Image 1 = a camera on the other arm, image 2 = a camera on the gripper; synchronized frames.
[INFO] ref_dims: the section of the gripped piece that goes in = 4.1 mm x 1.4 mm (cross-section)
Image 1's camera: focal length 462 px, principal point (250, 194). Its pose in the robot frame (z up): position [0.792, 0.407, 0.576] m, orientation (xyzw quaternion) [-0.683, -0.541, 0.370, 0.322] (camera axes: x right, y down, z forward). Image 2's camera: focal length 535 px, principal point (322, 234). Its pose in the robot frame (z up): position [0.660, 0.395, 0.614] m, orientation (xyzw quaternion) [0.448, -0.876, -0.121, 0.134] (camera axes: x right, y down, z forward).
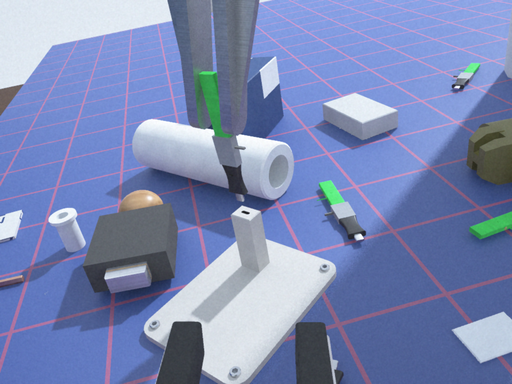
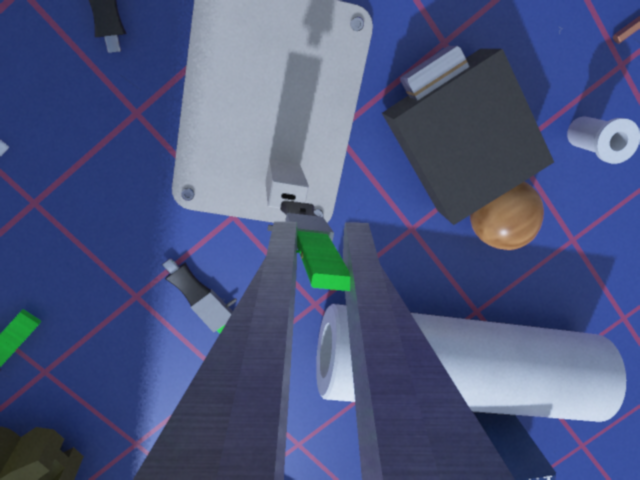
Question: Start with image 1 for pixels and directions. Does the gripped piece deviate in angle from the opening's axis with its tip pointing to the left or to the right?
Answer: right
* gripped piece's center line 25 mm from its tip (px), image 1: (227, 150)
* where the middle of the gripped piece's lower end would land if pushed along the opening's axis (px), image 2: (293, 198)
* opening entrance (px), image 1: (245, 212)
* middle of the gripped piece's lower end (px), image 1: (240, 200)
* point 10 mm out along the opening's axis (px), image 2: (290, 206)
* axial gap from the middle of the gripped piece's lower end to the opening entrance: 6.0 mm
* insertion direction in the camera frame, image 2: [-0.13, -0.33, 0.94]
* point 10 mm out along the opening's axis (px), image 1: (241, 193)
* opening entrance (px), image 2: (288, 196)
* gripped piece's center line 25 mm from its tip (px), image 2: (307, 229)
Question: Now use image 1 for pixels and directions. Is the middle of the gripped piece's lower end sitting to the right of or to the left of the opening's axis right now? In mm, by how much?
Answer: left, 1.0 mm
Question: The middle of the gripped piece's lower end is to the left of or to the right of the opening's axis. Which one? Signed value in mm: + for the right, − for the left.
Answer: -1.0
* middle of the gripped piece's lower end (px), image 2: (295, 203)
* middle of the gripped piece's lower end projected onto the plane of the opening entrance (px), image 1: (243, 211)
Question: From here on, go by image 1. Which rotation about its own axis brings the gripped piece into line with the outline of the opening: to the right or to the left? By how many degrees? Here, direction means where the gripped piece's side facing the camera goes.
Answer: left, 2°
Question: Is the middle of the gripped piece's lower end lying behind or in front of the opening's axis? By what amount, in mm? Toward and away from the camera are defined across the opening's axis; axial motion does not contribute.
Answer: behind, 1.2 mm
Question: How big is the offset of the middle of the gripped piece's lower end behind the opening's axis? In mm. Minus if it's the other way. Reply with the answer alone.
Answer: 1.2
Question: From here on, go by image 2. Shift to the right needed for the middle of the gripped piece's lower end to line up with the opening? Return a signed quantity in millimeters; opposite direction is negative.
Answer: -1.4
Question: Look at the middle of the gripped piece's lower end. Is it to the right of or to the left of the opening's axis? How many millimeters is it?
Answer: right, 1.4 mm
